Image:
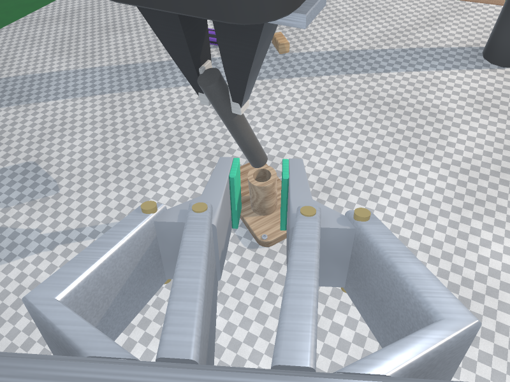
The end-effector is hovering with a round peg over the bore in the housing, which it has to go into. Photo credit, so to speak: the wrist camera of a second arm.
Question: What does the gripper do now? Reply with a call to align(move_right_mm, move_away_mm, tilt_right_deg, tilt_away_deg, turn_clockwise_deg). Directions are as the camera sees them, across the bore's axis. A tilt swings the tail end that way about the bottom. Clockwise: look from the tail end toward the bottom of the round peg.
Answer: align(1.7, 1.0, 16, 10, 0)
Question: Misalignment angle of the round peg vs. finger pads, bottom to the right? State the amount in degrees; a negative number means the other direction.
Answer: 9
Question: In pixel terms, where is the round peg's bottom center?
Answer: x=258, y=160
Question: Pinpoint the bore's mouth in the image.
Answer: x=262, y=175
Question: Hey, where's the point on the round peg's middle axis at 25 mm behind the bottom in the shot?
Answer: x=247, y=141
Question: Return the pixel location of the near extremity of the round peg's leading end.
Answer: x=259, y=167
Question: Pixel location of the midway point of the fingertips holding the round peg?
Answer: x=224, y=104
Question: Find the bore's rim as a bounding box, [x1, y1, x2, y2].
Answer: [253, 168, 271, 182]
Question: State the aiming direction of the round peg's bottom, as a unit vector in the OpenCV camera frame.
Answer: [0.33, 0.46, 0.82]
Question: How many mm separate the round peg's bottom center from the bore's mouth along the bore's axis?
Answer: 18.7 mm
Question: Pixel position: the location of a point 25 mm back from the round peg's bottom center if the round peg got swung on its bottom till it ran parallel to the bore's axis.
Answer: x=256, y=135
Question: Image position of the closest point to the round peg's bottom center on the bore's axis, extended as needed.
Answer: x=260, y=159
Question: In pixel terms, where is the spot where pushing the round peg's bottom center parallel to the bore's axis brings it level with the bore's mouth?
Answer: x=260, y=176
